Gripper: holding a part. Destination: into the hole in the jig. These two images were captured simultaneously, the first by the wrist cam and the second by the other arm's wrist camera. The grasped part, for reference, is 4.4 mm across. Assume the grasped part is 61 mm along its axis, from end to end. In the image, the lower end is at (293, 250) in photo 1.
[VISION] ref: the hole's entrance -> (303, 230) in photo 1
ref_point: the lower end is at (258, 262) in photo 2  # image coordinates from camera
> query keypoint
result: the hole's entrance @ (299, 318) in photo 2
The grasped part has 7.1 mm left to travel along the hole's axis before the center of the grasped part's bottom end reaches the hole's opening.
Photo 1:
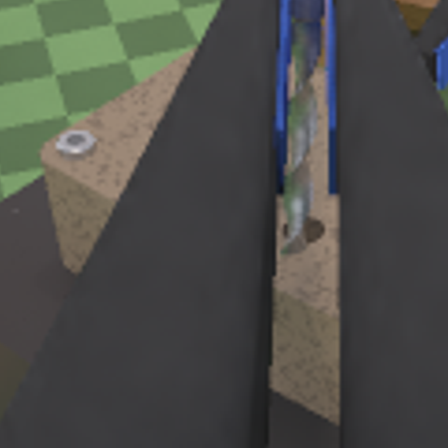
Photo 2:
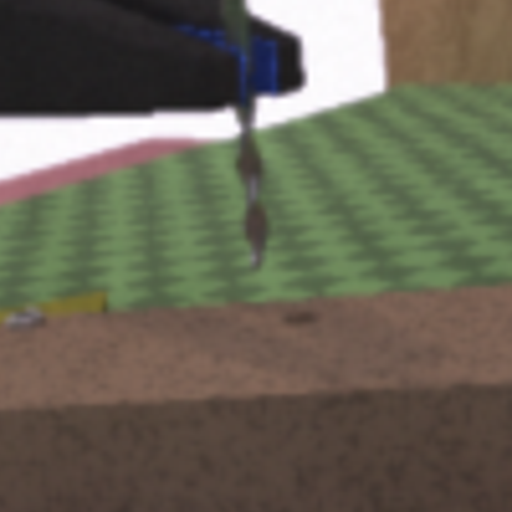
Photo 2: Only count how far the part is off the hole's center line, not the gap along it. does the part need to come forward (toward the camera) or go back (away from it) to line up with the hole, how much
forward, 10.8 mm
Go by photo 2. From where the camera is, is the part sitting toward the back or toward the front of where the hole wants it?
back
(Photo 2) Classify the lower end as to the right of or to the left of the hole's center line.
left
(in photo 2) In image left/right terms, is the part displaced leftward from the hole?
Yes
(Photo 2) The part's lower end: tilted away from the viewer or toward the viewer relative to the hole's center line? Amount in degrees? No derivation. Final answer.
away, 14.7°
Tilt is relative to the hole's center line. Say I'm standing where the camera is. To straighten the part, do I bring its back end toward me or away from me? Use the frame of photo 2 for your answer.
Away
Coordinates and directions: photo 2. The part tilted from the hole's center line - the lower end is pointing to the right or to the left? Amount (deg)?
left, 1.1°
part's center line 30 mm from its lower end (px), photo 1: (305, 44)
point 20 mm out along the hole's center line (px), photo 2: (286, 196)
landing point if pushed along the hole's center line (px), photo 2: (263, 303)
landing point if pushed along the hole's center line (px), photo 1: (296, 288)
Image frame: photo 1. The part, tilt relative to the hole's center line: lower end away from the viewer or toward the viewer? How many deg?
toward, 12.7°
